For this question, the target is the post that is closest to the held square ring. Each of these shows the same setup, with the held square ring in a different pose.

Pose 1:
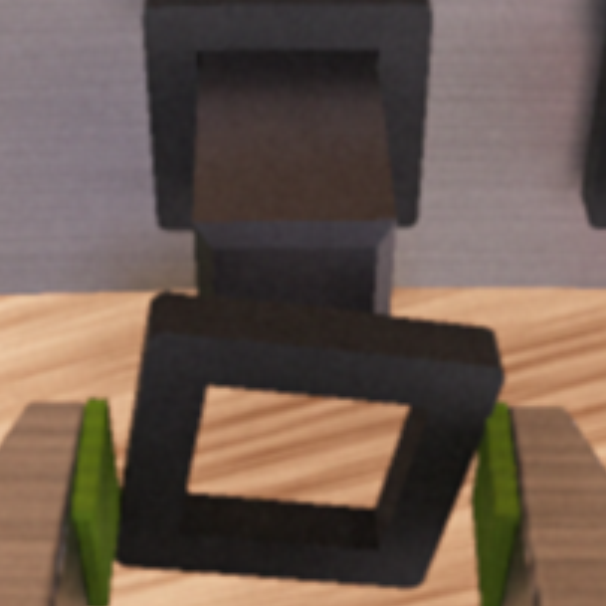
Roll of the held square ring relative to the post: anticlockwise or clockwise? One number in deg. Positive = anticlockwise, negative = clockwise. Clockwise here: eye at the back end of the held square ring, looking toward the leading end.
-11
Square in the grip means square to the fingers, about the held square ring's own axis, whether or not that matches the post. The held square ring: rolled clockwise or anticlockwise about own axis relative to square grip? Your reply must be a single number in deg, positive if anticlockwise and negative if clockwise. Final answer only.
-10
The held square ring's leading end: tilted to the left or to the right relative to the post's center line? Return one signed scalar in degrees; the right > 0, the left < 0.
-2

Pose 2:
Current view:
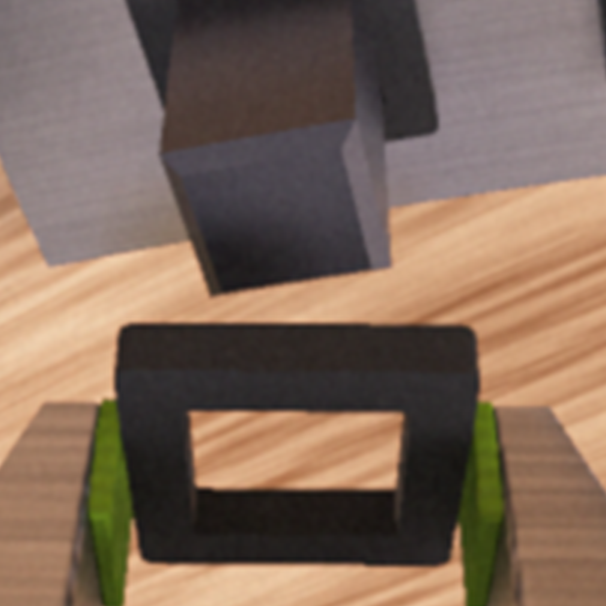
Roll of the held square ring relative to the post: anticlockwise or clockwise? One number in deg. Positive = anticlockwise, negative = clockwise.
-13
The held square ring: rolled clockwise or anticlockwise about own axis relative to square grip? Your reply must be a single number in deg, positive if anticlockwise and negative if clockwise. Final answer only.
0
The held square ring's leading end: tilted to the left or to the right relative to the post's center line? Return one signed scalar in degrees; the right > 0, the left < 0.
0

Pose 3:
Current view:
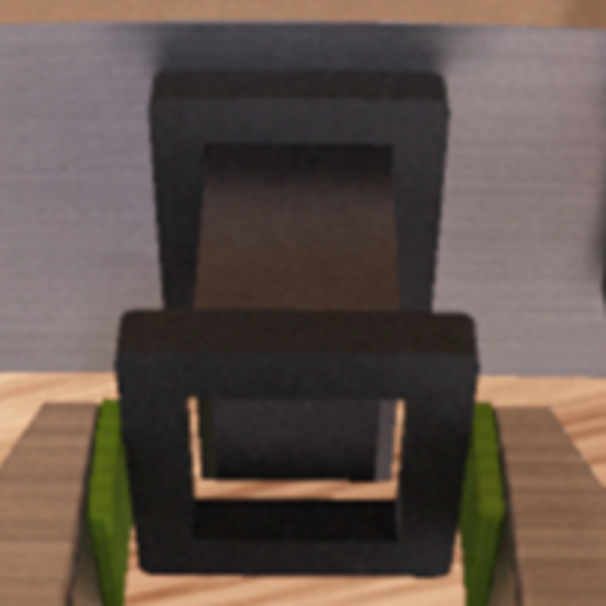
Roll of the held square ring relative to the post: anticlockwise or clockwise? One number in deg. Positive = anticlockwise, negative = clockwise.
0
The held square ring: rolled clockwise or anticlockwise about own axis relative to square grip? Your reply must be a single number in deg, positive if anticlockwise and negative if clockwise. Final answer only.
0
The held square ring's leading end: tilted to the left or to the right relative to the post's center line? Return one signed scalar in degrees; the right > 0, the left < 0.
0

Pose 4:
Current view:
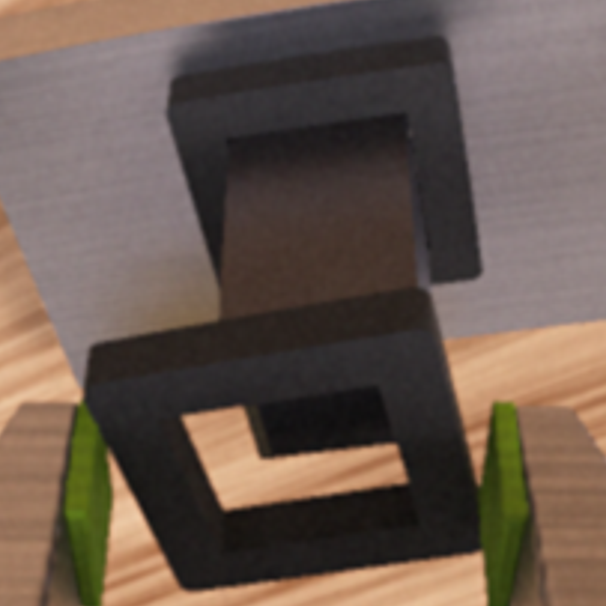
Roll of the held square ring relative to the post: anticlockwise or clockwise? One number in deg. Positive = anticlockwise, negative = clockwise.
3
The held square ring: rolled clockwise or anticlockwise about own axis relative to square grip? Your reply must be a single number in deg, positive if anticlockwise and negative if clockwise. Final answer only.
14
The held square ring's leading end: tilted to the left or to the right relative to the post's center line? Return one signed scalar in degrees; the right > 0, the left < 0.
0

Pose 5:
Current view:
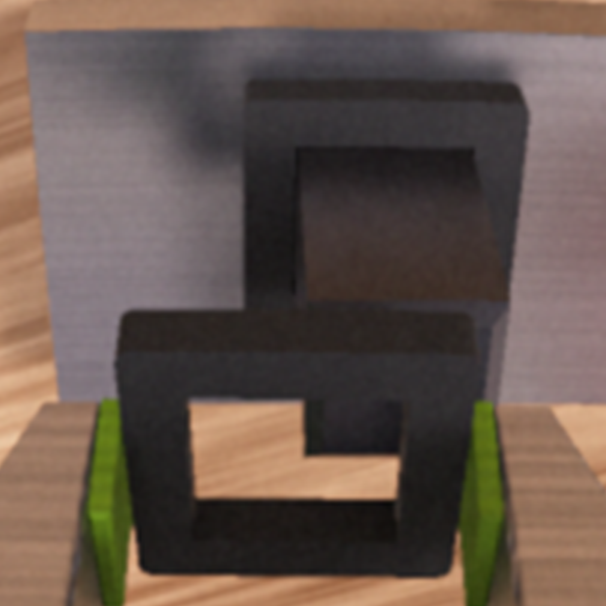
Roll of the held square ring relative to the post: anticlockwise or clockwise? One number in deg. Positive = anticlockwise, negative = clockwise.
1
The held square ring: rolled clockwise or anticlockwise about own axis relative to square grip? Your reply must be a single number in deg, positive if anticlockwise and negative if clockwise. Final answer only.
0
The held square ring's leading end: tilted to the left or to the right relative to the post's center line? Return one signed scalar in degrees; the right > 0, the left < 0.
3

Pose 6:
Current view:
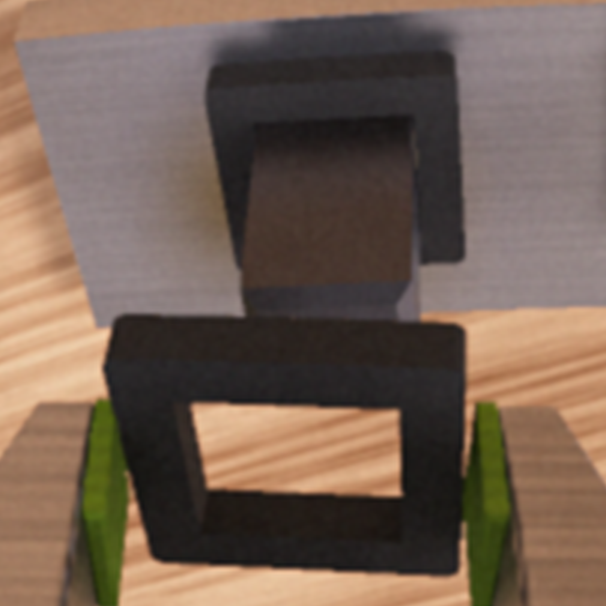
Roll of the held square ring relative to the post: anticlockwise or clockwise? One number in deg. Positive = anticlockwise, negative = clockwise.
-2
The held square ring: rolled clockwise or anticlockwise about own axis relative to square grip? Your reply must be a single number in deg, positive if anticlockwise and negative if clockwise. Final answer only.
4
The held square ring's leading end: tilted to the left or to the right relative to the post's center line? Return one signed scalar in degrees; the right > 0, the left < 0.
3

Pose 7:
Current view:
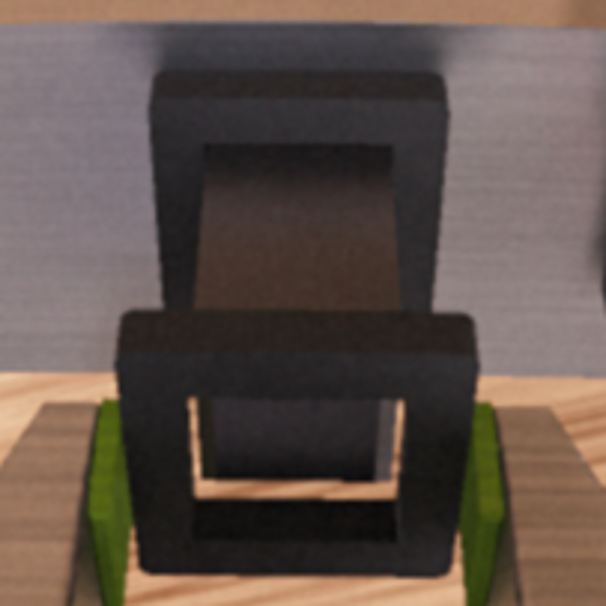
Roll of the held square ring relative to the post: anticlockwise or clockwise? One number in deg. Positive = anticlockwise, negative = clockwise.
0
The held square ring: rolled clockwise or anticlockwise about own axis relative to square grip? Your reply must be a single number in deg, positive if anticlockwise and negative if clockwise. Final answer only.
0
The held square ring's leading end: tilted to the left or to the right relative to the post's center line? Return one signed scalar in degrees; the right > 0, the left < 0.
0

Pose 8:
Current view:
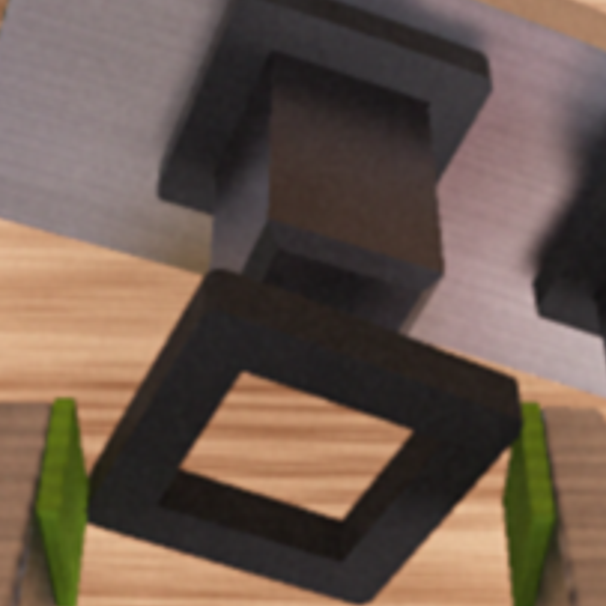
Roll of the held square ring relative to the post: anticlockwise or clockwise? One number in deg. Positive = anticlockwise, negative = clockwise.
-5
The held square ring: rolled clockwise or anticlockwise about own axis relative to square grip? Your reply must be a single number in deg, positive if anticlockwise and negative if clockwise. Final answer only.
-26
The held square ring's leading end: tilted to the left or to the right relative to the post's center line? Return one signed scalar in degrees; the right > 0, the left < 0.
0
